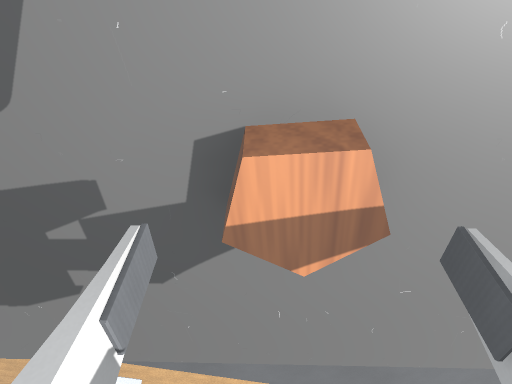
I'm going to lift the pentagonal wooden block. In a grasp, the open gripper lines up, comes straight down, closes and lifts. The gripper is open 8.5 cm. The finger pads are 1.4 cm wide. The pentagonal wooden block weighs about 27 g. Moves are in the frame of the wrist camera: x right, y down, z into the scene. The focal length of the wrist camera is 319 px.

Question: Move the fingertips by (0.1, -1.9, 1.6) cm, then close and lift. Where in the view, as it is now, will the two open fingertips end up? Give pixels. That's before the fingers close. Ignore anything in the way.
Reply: (170, 178) and (421, 180)

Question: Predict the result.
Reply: It's held firmly, and lifts cleanly.
